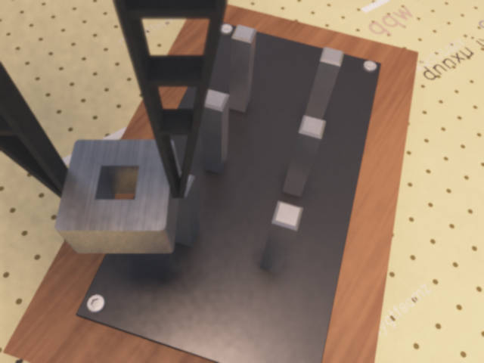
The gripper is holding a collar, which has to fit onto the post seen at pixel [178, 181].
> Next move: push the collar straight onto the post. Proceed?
Not yet. Tilt the collar's top 3 deg to the right, pivoting on its leading end. Twist it 17 deg clockwise, as seen from its top. Shift the collar 14.9 mm to the right and 8.6 mm away from the viewer. Then slide it straight on.
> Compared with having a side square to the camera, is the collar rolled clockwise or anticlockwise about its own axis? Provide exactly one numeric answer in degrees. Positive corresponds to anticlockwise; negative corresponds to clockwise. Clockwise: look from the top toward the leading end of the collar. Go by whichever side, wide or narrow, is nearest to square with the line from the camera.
-30
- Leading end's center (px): [130, 209]
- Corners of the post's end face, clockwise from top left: [172, 170], [191, 176], [184, 192], [165, 187]
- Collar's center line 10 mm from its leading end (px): [121, 191]
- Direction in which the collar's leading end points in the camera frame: [0.00, 0.51, 0.86]
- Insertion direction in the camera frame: [-0.05, 0.50, 0.87]
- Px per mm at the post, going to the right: 3.3
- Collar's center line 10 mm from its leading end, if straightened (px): [123, 191]
